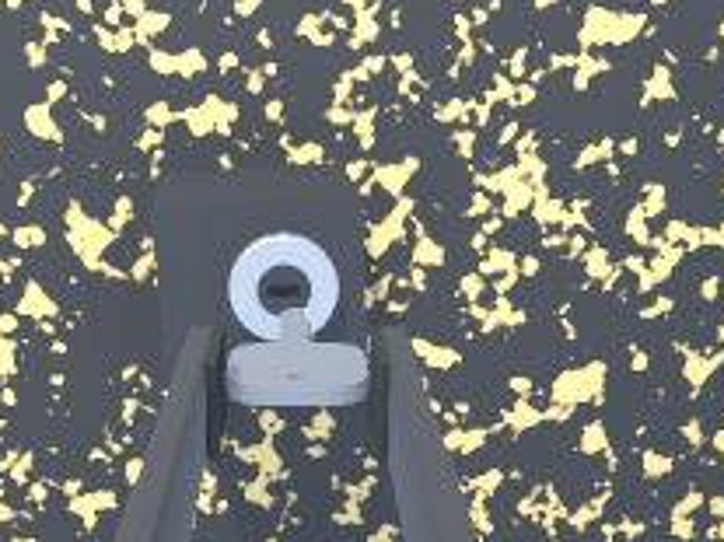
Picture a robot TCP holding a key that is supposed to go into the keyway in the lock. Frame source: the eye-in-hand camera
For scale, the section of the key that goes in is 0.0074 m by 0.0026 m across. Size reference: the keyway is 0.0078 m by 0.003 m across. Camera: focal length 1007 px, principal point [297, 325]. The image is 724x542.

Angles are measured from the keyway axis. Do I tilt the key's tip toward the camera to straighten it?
Yes.
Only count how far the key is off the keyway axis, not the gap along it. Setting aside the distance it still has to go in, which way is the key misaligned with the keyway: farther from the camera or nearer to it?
Farther
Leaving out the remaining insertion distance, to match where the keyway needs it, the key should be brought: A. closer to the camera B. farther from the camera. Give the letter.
A
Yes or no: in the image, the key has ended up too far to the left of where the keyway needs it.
No
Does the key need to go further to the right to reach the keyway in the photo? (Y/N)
N
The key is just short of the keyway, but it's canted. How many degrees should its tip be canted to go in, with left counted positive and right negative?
+3.1°
